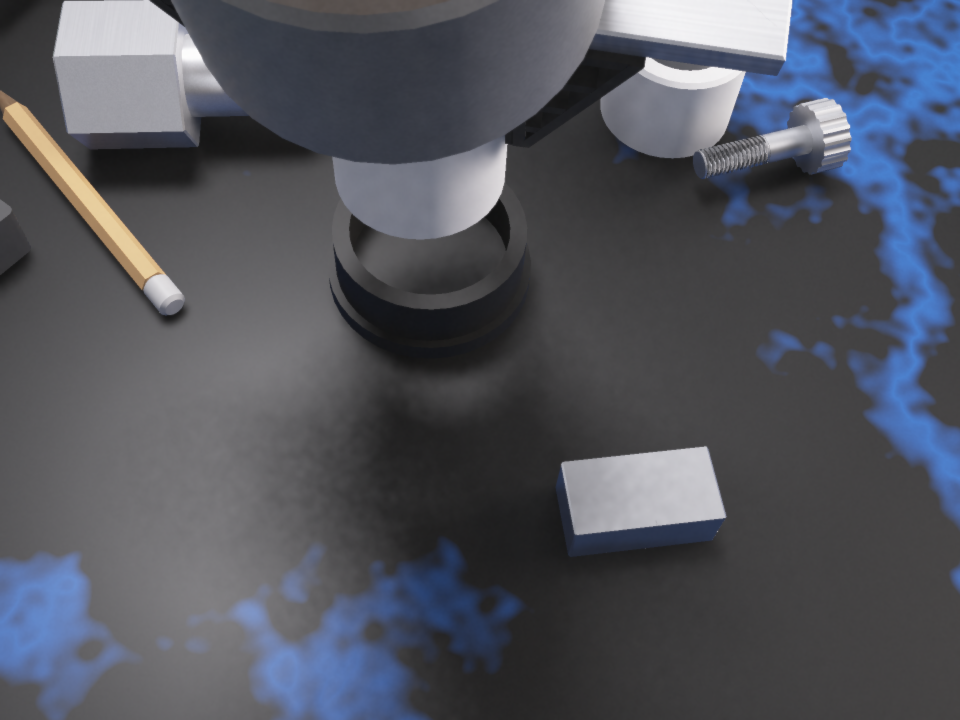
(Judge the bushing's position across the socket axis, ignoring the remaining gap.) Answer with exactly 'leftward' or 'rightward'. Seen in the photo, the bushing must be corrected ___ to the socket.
rightward
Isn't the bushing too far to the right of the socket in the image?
No
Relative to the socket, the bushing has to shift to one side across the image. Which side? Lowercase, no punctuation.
right
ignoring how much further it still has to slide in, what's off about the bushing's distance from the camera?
it's too close
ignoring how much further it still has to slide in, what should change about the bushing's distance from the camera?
make it farther
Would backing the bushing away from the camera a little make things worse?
No
